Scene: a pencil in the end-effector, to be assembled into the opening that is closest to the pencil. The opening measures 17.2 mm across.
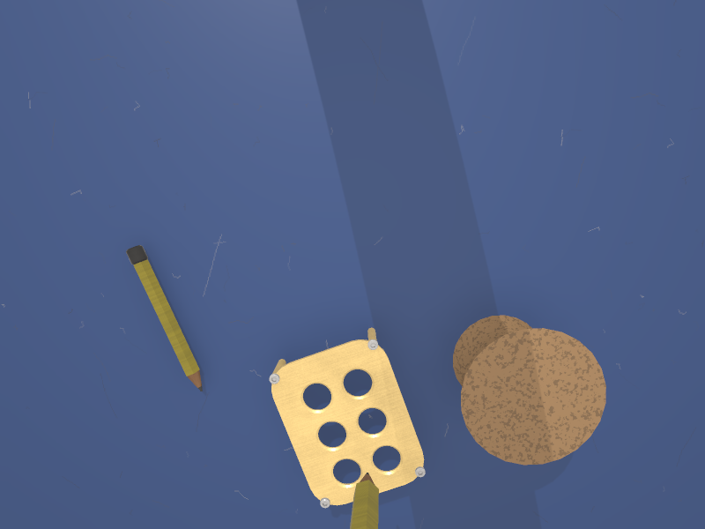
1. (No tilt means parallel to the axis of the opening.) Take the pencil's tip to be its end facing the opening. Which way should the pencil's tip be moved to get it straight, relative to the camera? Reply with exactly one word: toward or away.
toward
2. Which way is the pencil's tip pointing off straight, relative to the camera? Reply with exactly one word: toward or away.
away
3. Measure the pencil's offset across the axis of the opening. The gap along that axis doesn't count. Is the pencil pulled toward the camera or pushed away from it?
pushed
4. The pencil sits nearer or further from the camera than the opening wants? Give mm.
Further, 4 mm.
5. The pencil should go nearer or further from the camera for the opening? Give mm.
Nearer, 4 mm.
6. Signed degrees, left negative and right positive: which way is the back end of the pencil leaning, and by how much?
-3°
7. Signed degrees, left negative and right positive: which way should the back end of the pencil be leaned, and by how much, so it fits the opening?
+3°
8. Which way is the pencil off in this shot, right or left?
It's off to the right.
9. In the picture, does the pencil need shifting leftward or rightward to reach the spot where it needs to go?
It needs shifting leftward.
